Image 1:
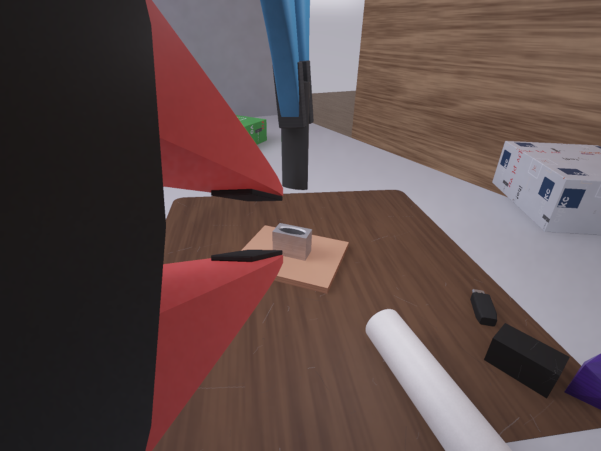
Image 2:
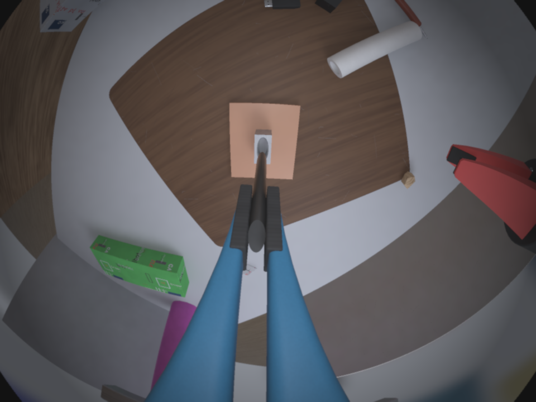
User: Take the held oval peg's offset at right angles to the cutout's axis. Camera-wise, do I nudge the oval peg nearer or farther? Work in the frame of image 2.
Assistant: farther
